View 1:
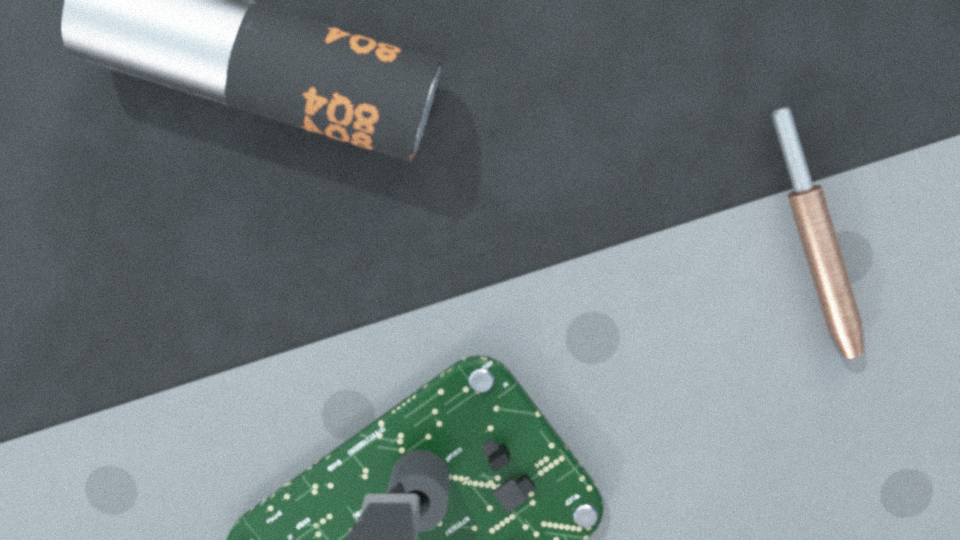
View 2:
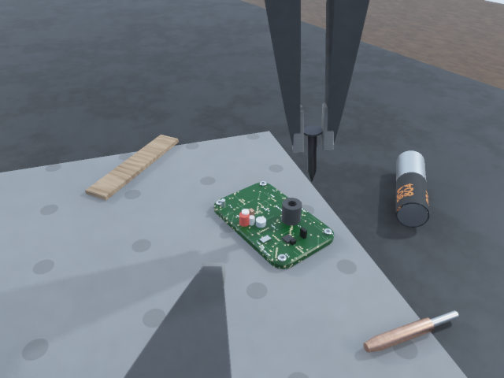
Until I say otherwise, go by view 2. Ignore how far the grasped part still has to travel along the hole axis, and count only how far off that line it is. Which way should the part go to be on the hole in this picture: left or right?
left
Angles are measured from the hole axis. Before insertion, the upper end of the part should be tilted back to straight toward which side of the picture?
Right
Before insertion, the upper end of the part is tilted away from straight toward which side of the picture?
Left
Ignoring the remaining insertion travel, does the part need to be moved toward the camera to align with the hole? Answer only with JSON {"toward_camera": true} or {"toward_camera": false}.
{"toward_camera": true}
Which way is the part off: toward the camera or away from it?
Away from the camera, 3.9 mm.
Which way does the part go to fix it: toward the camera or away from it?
Toward the camera, 3.9 mm.
